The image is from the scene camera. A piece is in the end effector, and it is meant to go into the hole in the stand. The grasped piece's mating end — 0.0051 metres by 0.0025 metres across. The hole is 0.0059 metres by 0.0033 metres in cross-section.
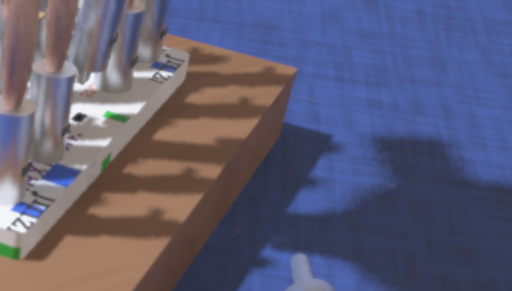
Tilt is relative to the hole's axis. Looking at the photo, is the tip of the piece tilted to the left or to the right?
To the left.
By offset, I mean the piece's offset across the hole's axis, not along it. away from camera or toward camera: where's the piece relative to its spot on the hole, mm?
toward camera, 1.9 mm
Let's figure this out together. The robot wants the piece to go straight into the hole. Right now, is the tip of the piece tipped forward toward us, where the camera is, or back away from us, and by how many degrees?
Back away from us, 4.2 degrees.
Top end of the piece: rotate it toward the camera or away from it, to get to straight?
Away
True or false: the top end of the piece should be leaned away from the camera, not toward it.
True
